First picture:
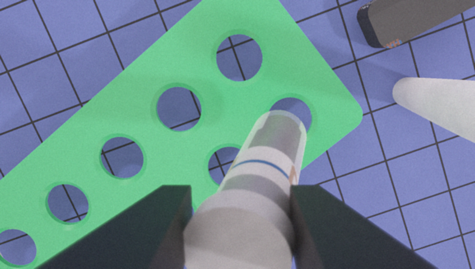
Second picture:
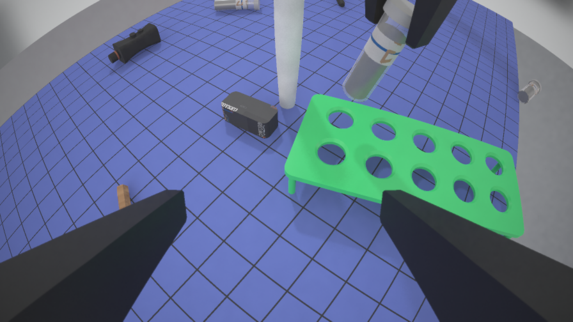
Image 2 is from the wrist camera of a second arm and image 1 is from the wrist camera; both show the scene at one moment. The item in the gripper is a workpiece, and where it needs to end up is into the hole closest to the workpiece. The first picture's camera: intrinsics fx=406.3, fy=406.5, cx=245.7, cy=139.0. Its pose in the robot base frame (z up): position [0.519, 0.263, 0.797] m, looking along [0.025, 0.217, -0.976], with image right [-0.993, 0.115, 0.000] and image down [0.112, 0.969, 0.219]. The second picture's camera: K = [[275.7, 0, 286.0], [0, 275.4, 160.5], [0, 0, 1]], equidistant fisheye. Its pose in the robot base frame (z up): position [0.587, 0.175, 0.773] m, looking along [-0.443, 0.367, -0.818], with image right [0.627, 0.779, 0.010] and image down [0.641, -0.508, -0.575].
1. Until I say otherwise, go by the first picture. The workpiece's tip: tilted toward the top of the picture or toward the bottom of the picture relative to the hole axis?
Up

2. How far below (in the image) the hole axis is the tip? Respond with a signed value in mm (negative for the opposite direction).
-0.3

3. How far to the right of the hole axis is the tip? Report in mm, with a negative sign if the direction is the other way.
-6.7

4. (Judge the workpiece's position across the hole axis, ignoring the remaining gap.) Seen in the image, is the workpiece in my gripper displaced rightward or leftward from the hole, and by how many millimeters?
Leftward, 6.7 mm
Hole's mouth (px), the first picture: (290, 120)
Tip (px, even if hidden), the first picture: (279, 134)
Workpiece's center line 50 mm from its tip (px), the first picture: (251, 212)
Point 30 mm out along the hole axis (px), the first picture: (299, 135)
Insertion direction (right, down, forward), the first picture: [0.00, -0.22, 0.98]
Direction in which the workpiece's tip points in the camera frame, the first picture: [0.21, -0.37, 0.91]
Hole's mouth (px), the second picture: (341, 117)
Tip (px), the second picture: (354, 91)
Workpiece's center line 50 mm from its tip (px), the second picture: (393, 31)
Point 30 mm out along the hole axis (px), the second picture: (348, 85)
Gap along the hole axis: 29.8 mm
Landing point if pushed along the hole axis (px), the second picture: (346, 123)
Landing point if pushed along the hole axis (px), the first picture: (273, 119)

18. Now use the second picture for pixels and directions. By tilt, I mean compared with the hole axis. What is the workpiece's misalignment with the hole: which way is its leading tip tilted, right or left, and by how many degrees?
Left, 15 degrees

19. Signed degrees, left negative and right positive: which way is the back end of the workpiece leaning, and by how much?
+15°
